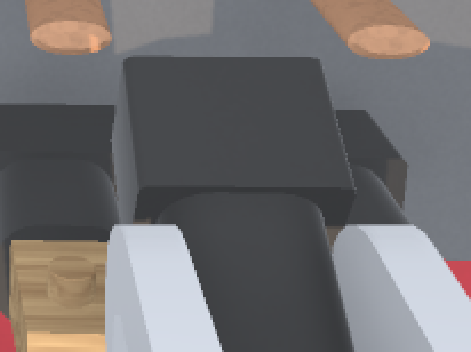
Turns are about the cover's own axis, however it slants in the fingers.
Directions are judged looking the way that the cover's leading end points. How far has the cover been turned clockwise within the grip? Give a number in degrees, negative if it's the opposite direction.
-0.9
